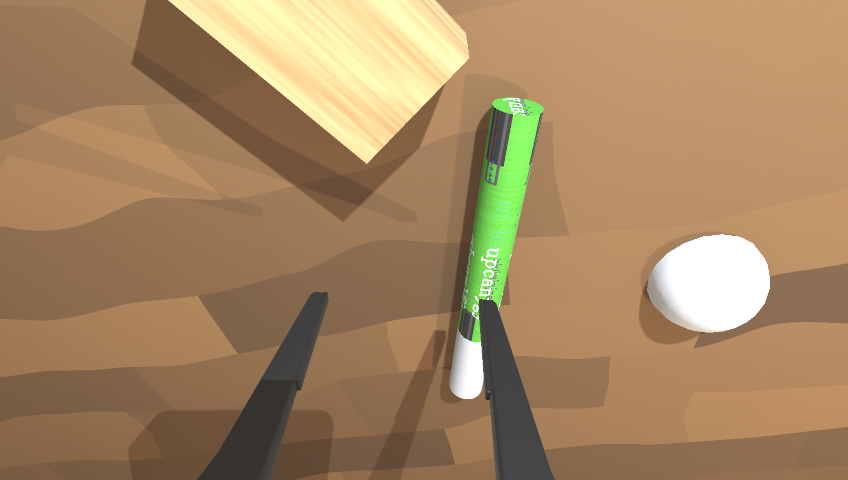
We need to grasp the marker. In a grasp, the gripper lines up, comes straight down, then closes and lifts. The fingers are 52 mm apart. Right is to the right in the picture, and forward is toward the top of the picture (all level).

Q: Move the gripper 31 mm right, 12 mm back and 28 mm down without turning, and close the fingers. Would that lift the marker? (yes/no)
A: yes

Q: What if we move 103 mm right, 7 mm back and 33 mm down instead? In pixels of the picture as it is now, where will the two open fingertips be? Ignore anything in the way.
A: (598, 260) and (727, 265)

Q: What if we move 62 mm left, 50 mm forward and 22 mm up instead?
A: (37, 200) and (244, 208)
